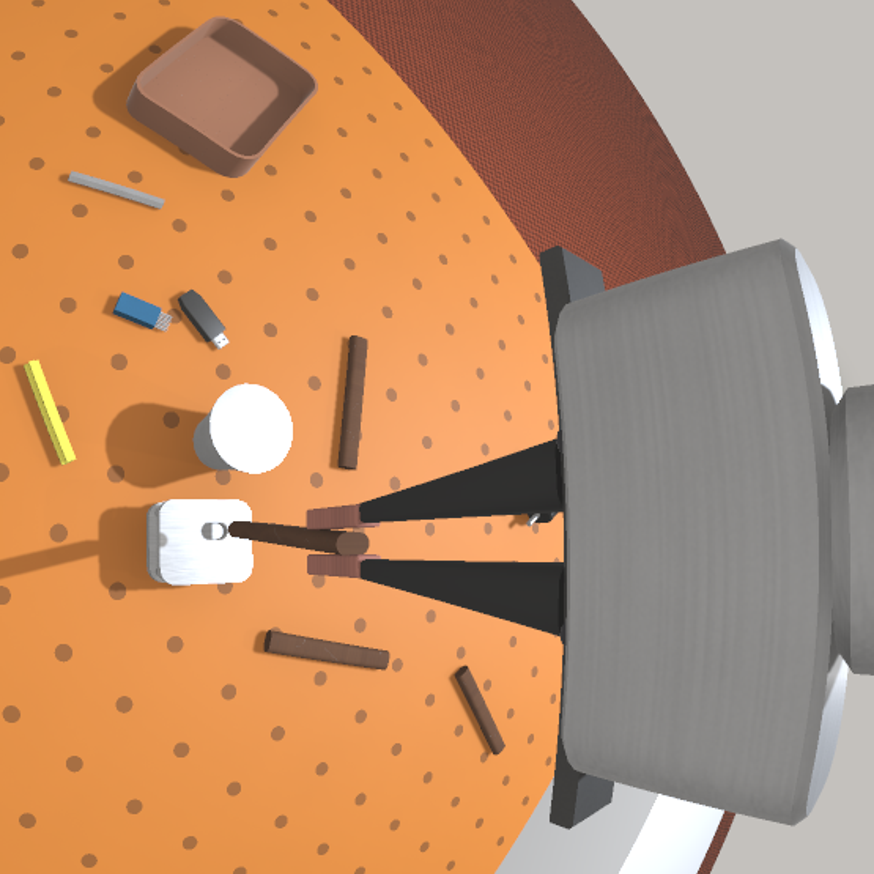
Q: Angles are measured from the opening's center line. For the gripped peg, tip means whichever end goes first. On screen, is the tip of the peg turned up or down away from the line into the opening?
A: up

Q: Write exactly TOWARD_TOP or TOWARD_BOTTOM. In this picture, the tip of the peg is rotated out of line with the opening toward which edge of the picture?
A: TOWARD_TOP

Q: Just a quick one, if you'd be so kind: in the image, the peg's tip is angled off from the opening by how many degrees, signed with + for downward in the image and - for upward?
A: -5°
